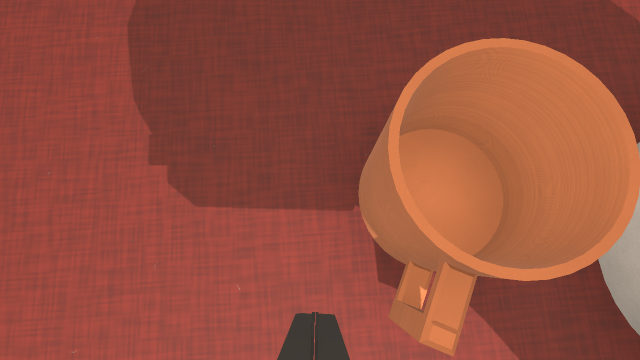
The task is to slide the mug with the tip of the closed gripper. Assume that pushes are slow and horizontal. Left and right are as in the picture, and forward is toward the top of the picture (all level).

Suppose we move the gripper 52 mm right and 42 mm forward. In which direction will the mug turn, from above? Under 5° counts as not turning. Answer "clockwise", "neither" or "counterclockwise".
neither

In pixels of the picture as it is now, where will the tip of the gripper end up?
(455, 201)

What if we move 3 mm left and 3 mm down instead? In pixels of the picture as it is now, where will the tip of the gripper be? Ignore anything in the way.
(305, 320)

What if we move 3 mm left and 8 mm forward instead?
(306, 297)

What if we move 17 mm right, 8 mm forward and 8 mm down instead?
(361, 295)
